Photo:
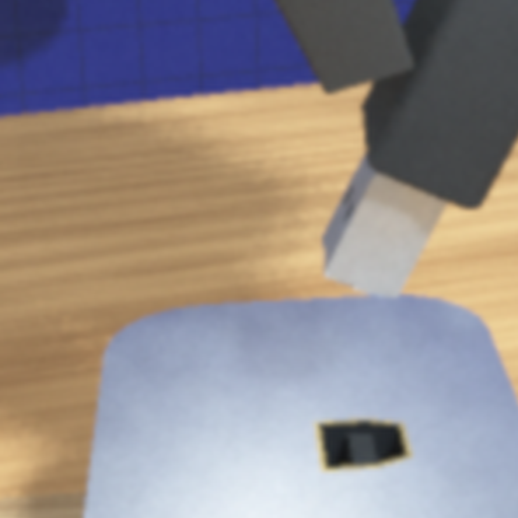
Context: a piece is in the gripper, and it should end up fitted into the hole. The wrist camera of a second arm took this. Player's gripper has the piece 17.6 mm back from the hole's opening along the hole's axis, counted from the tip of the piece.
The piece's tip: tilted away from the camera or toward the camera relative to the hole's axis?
away
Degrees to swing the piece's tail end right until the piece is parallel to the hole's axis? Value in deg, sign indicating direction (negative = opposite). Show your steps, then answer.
Tip at (358, 270)
20 mm back along its center line: (456, 83)
If it were straight, that would be at (354, 59)
The difference has a component of 101.6 px right
At about 11.47 px/mm, that's 101.6 / 11.47 = 8.9 mm
Its tail end leans asin(8.9 / 20) = 26° that way, so its tip points left
=> -26
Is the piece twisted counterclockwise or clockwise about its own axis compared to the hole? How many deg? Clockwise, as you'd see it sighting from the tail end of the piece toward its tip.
3 degrees clockwise
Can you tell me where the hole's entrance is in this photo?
(363, 443)
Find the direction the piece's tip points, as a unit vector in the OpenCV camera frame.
[-0.44, 0.85, 0.29]
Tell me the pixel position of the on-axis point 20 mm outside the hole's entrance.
(359, 246)
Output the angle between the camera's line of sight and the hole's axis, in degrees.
60
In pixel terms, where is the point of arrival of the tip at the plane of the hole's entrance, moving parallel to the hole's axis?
(361, 443)
